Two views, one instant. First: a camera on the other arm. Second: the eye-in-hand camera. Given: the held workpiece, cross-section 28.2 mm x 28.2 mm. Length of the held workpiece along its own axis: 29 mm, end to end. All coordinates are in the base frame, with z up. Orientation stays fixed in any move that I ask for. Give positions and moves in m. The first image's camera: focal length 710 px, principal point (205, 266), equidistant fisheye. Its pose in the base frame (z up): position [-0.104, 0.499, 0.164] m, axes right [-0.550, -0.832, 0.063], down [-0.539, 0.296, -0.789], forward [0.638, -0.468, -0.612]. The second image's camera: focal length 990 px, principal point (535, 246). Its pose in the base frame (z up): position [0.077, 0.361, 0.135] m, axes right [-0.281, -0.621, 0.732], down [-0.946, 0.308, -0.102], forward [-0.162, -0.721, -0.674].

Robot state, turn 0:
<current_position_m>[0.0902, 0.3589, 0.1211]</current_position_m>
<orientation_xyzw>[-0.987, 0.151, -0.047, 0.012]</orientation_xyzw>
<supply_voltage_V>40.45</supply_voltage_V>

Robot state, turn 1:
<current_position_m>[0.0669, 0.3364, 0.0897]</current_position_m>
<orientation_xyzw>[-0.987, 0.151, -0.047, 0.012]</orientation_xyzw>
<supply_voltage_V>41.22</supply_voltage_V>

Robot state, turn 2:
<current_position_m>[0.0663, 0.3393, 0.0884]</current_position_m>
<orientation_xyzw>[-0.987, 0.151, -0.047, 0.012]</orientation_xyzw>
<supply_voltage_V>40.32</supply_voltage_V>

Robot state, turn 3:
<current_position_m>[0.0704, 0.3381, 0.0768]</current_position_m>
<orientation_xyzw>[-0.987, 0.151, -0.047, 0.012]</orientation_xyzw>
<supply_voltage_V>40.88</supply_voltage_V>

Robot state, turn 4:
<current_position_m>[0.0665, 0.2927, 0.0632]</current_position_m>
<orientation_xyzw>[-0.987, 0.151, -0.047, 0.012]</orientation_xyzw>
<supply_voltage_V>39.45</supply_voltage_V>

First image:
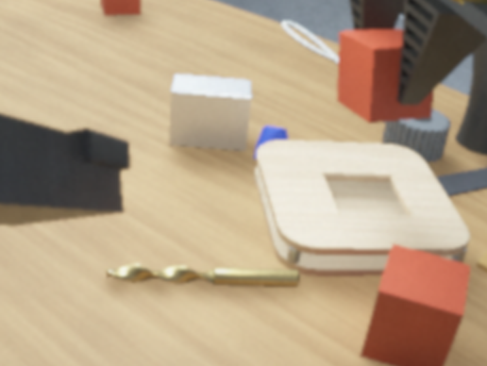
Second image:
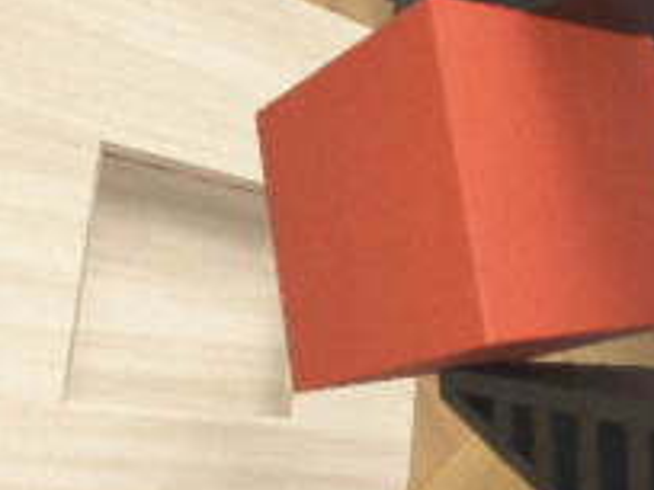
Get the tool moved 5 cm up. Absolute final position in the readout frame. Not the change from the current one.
[0.0665, 0.2927, 0.1132]
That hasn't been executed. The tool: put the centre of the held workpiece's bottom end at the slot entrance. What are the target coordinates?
[0.0647, 0.2936, 0.0245]
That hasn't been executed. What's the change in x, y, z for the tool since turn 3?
[-0.0039, -0.0454, -0.0136]
